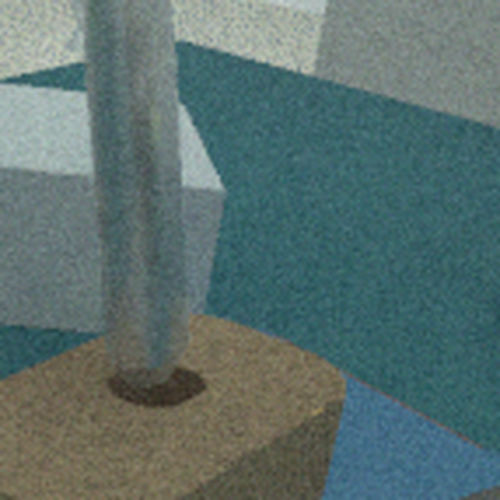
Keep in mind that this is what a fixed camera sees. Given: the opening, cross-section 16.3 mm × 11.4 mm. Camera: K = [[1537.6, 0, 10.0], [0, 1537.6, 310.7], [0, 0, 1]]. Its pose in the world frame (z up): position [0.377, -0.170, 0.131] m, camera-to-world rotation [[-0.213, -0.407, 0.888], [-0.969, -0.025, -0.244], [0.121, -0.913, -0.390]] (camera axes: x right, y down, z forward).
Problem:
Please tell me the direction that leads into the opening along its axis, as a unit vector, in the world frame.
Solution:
[0.00, 0.00, -1.00]
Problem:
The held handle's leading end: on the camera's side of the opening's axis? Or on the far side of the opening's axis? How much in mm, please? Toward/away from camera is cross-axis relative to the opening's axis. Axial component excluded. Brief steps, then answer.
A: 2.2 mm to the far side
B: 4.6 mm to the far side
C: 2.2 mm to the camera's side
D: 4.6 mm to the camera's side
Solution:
Lower end at (149, 374), opening at (156, 384)
Gap along the axis ≈ 2.3 mm
Pushed straight in, it lands at (147, 389)
Its miss has a component of 6.5 px towards the camera
Scale that way ≈ 3.02 px/mm
Offset = 6.5 / 3.02 = 2.2 mm
=> C
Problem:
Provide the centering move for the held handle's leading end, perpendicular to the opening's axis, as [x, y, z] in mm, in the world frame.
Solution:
[1.6, -1.9, 0.0]
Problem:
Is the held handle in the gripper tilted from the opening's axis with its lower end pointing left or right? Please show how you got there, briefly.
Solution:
Lower end at (149, 374)
50 mm back along its center line: (127, 13)
If it were straight, that would be at (212, 17)
The difference has a component of 83.8 px left
At about 7.94 px/mm, that's 83.8 / 7.94 = 10.6 mm
Its top leans asin(10.6 / 50) = 12° that way, so its lower end points right
=> Right
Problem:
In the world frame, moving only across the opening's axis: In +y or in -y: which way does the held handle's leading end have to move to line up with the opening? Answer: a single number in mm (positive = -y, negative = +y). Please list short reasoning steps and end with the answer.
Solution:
Move right ≈ 1.2 mm, along [-0.37, -0.93, 0.00]
Move away from the camera ≈ 2.2 mm, along [0.93, -0.37, 0.00]
y: 1.2 × -0.93 + 2.2 × -0.37 = -1.9 mm
=> +1.9
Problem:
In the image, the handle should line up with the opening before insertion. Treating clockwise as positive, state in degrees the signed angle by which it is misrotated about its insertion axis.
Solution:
-14°
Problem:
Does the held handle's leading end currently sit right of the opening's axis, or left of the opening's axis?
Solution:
Left
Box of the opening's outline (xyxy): [107, 361, 205, 408]
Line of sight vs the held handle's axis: 66 degrees
